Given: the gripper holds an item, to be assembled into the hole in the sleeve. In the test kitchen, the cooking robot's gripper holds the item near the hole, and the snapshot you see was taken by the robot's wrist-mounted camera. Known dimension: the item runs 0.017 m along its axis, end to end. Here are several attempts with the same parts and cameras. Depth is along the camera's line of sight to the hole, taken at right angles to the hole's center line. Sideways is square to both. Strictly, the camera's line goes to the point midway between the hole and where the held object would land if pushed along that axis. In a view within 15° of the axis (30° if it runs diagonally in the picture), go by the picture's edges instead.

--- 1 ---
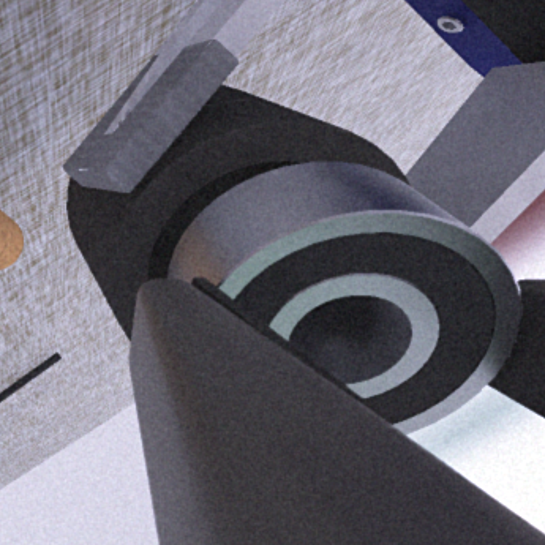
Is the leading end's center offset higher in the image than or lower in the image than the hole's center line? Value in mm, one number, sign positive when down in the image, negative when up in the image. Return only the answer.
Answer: -2.5

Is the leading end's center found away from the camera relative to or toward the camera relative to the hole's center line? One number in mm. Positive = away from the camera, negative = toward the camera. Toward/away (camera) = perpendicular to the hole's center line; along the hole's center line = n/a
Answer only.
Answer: -3.3

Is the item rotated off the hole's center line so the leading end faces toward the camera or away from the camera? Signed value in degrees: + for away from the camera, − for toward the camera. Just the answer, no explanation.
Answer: 1

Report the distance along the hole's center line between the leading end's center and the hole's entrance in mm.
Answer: 12.4 mm

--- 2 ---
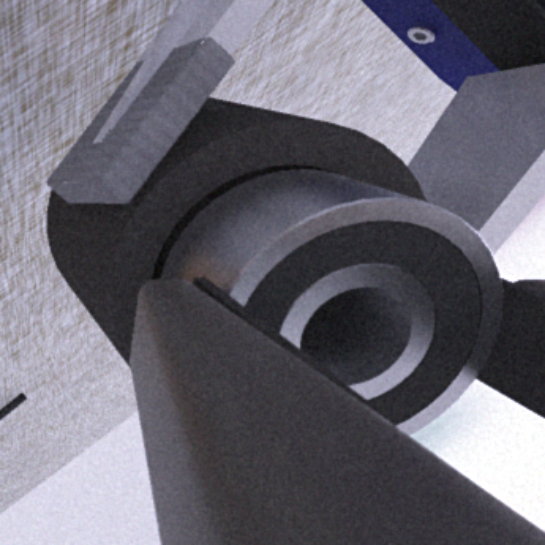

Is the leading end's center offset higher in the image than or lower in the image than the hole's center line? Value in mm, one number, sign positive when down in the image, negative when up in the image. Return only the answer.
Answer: 0.0

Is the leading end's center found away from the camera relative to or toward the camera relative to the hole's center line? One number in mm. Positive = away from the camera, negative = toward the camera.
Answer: 0.0

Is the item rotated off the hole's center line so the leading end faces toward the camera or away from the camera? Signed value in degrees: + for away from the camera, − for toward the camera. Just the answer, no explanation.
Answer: 0

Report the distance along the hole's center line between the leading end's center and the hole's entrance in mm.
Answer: 2.5 mm

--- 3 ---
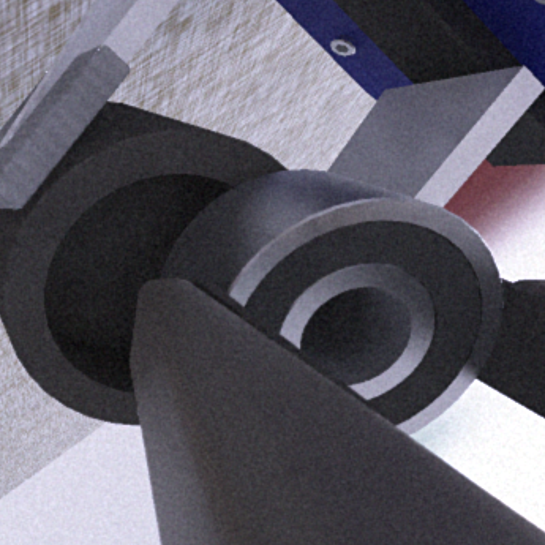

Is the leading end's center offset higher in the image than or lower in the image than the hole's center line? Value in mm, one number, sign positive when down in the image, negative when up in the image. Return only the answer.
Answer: -10.8

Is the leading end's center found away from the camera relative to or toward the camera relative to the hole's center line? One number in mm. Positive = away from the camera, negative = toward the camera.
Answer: 12.5

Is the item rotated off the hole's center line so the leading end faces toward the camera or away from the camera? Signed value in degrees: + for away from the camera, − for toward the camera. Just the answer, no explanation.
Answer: 0

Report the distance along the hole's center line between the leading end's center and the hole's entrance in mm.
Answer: 2.6 mm

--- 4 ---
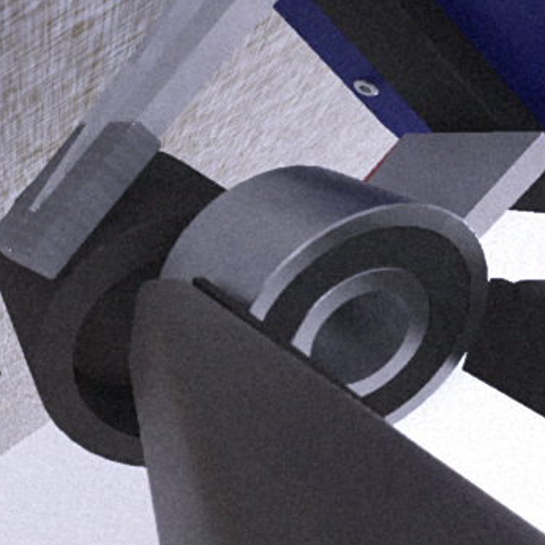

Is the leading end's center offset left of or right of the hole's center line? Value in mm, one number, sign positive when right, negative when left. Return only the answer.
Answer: 16.4

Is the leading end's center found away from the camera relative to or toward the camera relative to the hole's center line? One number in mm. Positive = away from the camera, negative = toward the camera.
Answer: -4.4

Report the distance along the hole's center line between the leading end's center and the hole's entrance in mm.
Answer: 4.3 mm

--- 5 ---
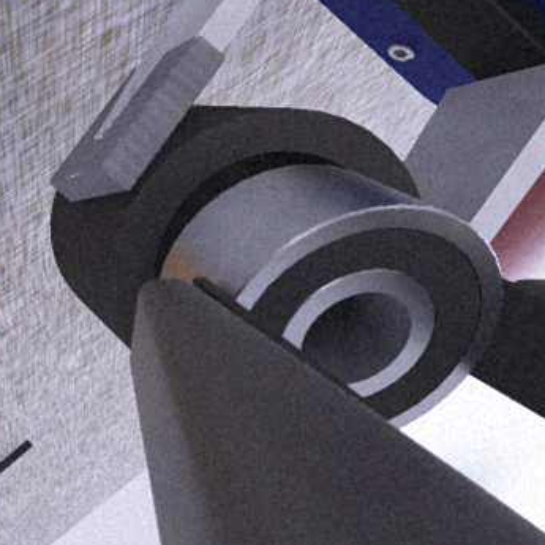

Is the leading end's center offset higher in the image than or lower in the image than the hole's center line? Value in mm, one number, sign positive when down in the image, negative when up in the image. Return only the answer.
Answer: 1.4

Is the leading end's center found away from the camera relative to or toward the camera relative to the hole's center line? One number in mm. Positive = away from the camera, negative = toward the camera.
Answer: -1.8

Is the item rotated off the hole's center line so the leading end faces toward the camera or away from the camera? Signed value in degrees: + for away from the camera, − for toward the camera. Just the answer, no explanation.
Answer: -6

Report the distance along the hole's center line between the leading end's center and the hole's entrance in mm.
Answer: 5.8 mm

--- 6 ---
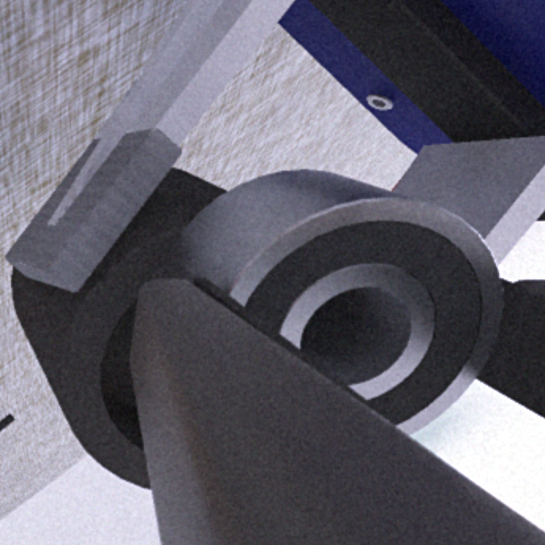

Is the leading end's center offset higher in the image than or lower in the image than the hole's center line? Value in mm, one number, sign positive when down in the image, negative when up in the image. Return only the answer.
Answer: -15.1

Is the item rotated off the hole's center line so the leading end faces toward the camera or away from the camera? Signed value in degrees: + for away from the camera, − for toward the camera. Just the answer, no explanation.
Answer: 0

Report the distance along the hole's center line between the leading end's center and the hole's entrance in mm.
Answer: 0.2 mm

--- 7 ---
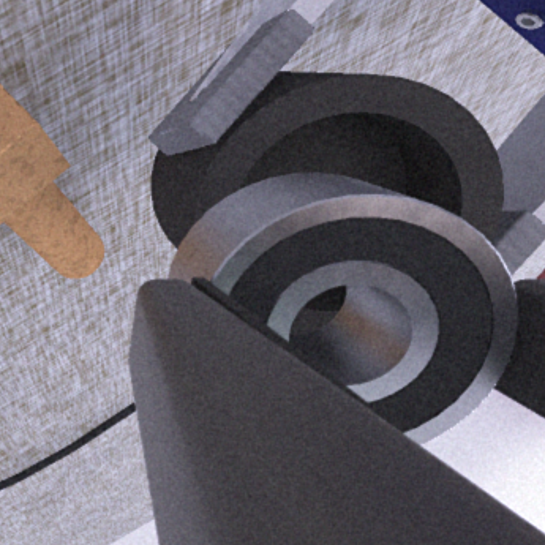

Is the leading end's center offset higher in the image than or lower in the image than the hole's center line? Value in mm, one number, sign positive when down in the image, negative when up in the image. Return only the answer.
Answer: 14.2

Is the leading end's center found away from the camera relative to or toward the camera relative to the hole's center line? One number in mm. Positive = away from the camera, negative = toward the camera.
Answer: -11.3

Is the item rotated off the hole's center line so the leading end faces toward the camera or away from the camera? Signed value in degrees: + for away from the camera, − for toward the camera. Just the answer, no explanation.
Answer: 0

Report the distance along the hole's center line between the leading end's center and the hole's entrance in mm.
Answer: 25.5 mm
